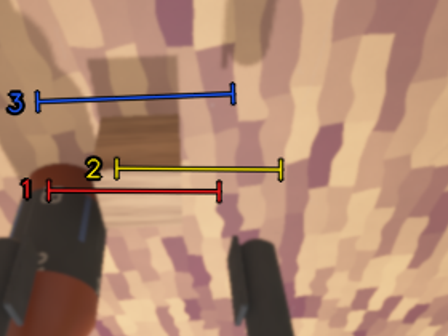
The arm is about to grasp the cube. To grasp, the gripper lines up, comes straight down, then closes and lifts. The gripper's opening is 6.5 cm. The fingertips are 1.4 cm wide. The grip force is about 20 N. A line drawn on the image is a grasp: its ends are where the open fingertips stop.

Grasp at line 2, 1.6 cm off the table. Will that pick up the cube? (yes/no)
no
